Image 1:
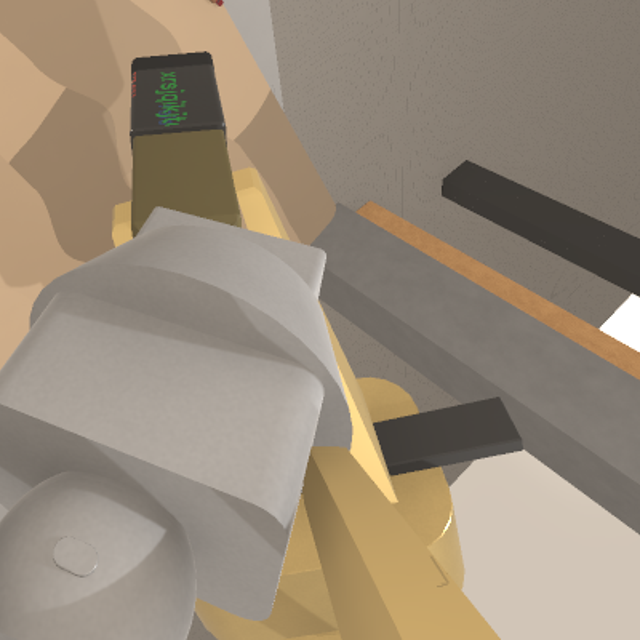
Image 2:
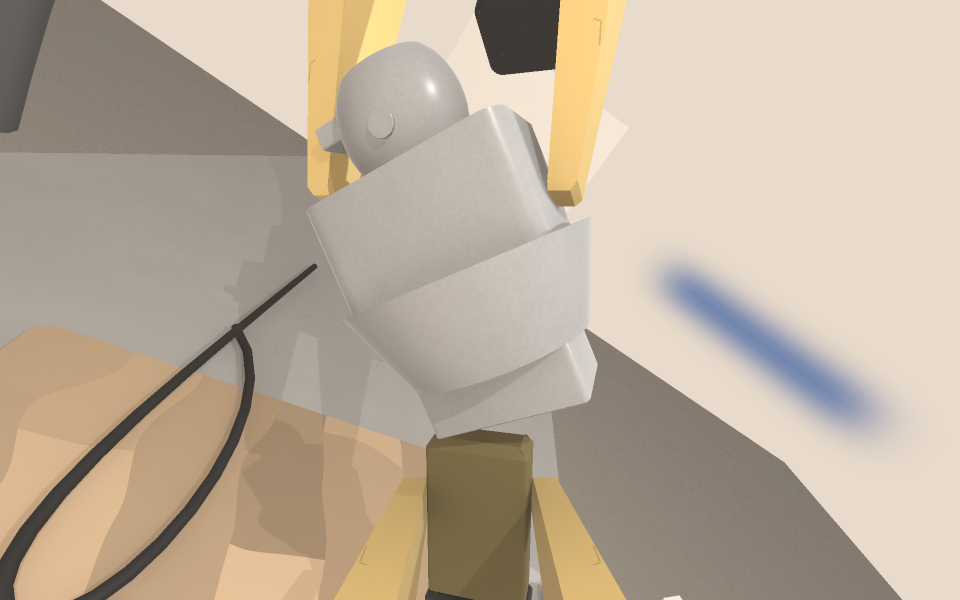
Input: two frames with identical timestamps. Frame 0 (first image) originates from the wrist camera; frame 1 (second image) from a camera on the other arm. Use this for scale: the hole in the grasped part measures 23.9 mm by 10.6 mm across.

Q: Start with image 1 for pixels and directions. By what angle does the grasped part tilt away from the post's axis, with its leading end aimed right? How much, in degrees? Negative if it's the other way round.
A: 23
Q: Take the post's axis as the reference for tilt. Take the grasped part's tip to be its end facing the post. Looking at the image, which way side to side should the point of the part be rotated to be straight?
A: Left
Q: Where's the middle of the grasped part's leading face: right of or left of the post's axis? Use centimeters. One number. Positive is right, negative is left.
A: 0.86
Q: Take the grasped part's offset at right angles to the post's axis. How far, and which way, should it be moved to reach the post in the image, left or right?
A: 8.6 mm left
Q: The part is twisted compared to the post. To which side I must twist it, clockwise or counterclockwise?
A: Counterclockwise
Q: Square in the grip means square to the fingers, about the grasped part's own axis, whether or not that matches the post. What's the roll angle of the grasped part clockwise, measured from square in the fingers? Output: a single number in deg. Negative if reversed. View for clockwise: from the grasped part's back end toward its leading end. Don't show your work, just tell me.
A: -1
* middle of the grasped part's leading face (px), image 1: [233, 265]
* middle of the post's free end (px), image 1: [187, 241]
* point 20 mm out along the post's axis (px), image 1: [193, 310]
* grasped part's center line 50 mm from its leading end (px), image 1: [128, 492]
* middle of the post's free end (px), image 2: [480, 435]
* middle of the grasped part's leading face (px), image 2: [519, 400]
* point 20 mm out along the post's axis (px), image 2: [481, 349]
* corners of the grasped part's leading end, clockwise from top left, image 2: [469, 399], [598, 363], [590, 402], [435, 441]
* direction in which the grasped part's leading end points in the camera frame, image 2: [0.38, 0.92, 0.08]
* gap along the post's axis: 0.90 cm
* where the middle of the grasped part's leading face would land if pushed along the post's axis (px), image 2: [518, 439]
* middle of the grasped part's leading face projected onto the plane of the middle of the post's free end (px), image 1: [228, 237]
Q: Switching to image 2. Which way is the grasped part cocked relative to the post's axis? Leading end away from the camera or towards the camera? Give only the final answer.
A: towards
